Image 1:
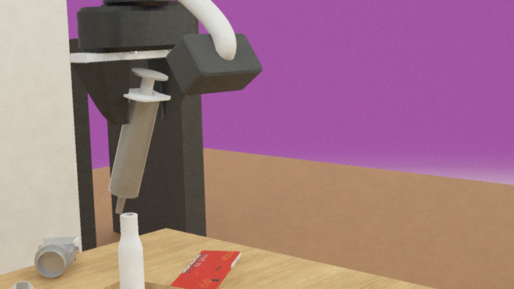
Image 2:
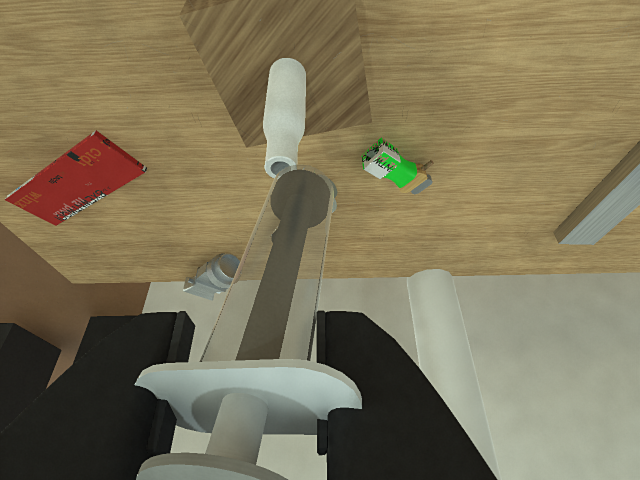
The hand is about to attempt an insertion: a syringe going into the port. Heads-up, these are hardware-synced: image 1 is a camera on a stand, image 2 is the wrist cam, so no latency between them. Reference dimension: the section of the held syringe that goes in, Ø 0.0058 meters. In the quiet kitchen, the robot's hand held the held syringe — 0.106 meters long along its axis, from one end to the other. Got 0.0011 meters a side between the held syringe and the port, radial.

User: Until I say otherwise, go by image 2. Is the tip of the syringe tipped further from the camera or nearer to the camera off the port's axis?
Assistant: Further
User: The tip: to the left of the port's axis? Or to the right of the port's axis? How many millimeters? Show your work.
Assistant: Tip at (308, 170), port at (280, 168)
Gap along the axis ≈ 4.0 mm
Pushed straight in, it lands at (308, 163)
Its miss has a component of 27.8 px to the right
Scale that way ≈ 2.59 px/mm
Offset = 27.8 / 2.59 = 10.7 mm
So: Right, 10.7 mm
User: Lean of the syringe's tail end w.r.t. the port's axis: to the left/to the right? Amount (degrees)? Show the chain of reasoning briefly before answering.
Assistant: Tip at (308, 170)
50 mm back along its center line: (285, 258)
If it were straight, that would be at (307, 288)
The difference has a component of 24.1 px to the left
At about 3.5 px/mm, that's 24.1 / 3.5 = 6.9 mm
Its tail end leans asin(6.9 / 50) = 8° that way, so its tip points to the right
So: Left, 8°
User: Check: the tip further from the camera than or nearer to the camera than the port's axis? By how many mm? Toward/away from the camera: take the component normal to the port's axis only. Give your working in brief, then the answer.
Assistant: Image 2: tip at (308, 170), port at (280, 168)
Image 1: tip at (118, 212), port at (128, 214)
Let g be the gap along the axis, d the offset away from image 2's camera, and s the offset to the right in image 2
s ≈ 10.7 mm
In image 2 it looks -0.3 mm out along the axis: 0.69 g + 0.72 d - 0.04 s = -0.3
In image 1 it looks 1.9 mm out along the axis: 0.97 g + 0.2 d - 0.12 s = 1.9
Solving: g = 4.0 mm, d = -3.7 mm
So: Nearer, 3.7 mm
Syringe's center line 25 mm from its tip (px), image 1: (125, 181)
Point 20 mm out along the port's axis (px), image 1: (127, 188)
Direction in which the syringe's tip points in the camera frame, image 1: [-0.25, 0.94, 0.24]
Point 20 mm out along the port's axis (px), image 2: (277, 208)
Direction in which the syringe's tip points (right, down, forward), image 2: [0.11, -0.63, 0.77]
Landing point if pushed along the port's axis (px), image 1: (118, 218)
